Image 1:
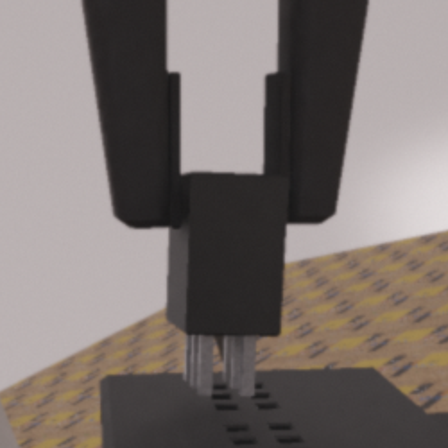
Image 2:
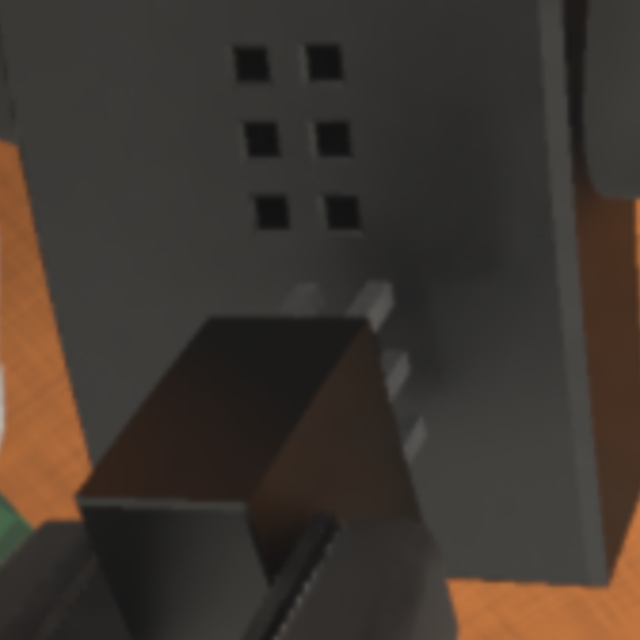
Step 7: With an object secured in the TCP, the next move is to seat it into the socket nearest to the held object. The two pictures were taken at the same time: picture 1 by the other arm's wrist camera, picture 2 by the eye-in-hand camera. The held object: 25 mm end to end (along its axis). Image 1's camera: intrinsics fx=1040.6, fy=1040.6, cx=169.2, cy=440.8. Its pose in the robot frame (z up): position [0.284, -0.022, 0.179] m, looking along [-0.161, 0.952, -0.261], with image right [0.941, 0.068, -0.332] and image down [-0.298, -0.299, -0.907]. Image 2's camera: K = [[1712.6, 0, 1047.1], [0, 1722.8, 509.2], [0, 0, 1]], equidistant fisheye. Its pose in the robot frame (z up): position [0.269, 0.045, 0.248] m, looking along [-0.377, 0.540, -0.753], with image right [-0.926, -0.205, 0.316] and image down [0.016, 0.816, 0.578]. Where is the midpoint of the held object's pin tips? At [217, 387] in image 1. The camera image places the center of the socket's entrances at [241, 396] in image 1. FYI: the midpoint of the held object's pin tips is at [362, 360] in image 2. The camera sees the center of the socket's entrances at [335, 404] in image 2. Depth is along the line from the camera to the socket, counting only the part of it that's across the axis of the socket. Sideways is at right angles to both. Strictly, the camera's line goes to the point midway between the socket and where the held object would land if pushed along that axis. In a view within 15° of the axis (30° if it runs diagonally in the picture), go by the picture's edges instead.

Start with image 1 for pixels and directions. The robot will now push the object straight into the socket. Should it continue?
Not yet. Tilt the object's rear end 2° left and 5° to the near side, pivoting on its leading end. Turn it 3° clockwise, as seen from its rear end. Move the object 3.0 mm right and 5.4 mm to the far side. Then guide it straight in.
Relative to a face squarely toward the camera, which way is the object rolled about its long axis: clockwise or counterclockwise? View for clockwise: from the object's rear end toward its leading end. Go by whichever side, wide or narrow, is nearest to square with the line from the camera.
Counterclockwise
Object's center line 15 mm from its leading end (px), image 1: [222, 264]
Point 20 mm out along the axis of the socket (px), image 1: [243, 239]
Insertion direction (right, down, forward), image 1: [0.01, 0.95, 0.30]
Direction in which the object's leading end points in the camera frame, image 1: [-0.03, 0.98, 0.21]
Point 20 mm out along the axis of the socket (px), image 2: [224, 577]
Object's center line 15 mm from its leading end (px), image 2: [272, 503]
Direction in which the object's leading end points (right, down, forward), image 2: [0.05, -0.62, 0.79]
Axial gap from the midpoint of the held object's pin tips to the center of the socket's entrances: 2.5 mm
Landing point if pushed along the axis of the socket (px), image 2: [375, 341]
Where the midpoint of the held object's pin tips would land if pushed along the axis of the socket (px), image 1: [217, 407]
